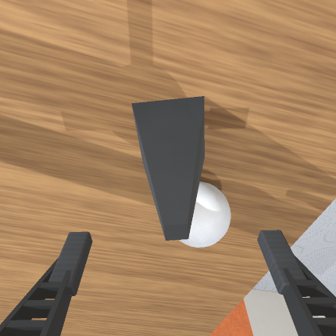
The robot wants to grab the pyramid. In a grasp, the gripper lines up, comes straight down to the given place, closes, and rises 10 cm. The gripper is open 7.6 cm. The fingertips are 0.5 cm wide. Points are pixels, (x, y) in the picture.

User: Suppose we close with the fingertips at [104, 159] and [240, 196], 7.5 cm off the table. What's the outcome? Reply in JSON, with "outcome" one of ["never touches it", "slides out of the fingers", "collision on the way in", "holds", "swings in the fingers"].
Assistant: {"outcome": "slides out of the fingers"}
